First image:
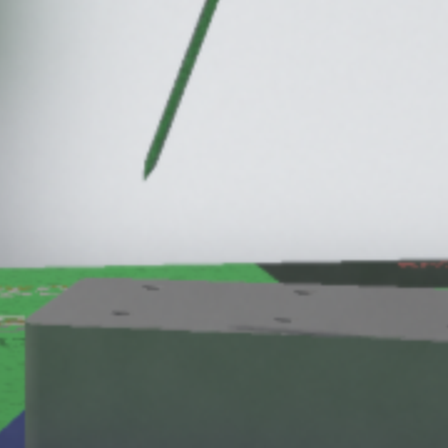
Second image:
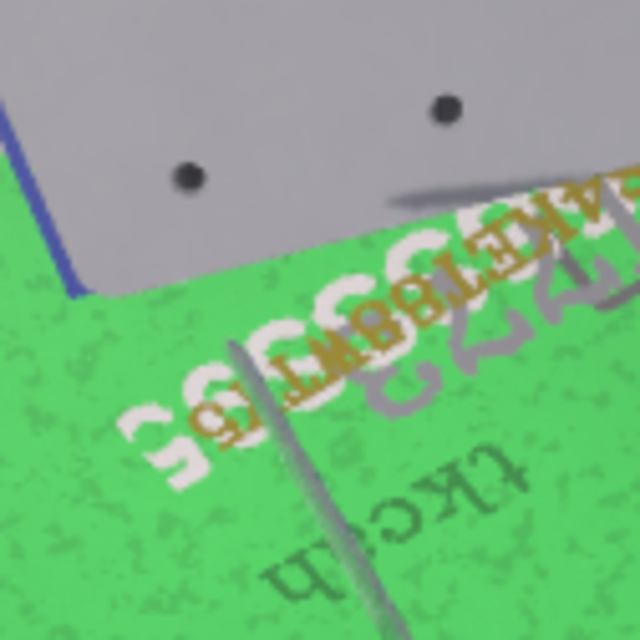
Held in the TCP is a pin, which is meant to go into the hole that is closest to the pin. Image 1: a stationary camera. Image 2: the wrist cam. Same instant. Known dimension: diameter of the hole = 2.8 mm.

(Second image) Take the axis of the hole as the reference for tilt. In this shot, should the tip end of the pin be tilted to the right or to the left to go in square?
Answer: It should be tilted to the right.
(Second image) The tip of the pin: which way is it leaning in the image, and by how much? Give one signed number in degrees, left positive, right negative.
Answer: 21°
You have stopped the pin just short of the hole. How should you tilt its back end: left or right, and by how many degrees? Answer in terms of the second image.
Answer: Left, 21°
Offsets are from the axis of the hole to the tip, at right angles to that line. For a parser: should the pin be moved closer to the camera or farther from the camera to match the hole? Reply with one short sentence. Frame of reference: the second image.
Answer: It should be moved closer to the camera.
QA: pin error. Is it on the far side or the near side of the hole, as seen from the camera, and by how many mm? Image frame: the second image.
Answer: Far side, 3 mm
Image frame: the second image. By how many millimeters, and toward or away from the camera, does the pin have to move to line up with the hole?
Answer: 3 mm toward the camera.
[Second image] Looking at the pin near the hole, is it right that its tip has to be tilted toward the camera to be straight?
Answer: Yes
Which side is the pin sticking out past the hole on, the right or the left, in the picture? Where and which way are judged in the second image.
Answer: right
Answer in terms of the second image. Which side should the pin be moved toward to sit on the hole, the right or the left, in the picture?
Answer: left
